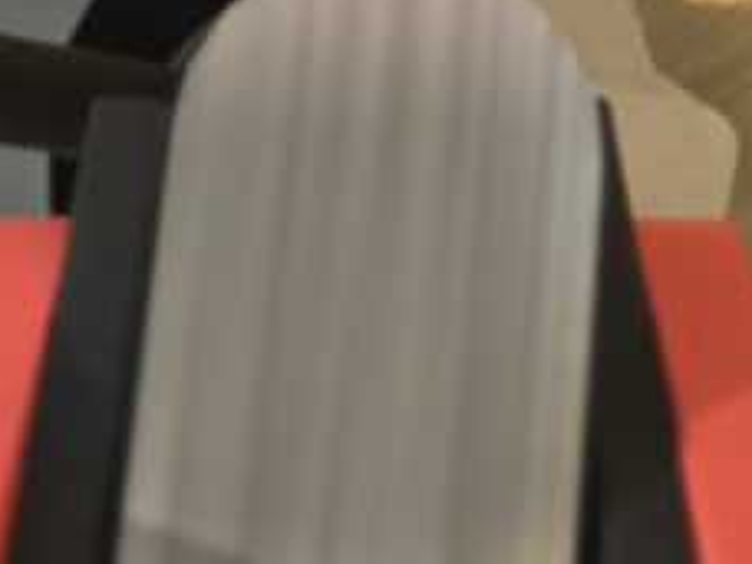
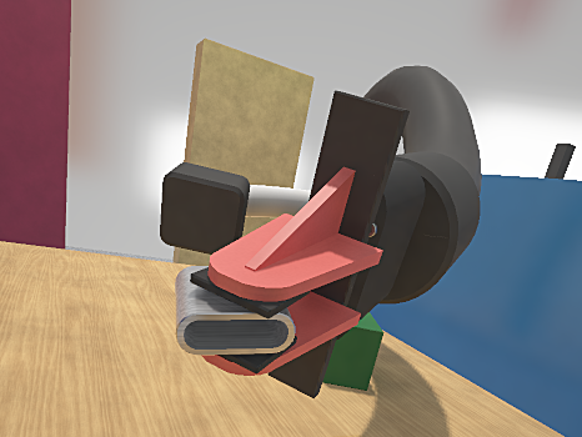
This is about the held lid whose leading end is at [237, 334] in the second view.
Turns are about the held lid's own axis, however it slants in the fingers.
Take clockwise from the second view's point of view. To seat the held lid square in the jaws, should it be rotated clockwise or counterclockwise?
clockwise

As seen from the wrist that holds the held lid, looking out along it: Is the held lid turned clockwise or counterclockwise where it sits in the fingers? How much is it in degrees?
clockwise, 6 degrees

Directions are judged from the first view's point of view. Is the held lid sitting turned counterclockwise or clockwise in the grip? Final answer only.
clockwise

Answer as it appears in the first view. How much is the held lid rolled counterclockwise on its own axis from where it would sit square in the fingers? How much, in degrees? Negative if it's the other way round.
-6
